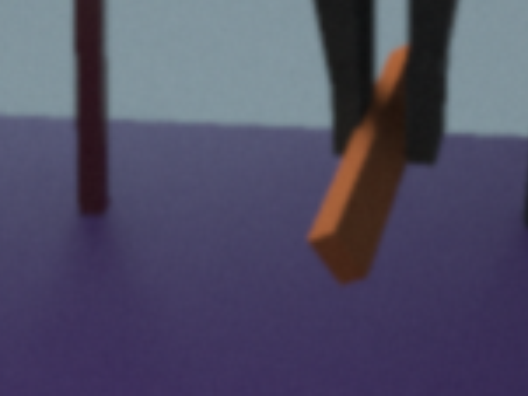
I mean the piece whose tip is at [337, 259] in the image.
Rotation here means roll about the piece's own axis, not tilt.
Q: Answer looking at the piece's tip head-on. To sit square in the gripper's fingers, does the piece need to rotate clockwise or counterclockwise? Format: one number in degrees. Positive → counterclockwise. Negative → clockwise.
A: -32
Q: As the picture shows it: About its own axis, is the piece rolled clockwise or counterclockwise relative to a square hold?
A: counterclockwise
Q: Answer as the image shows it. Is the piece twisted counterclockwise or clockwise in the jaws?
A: counterclockwise
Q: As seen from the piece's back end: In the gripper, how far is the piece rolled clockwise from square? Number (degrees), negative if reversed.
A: 32
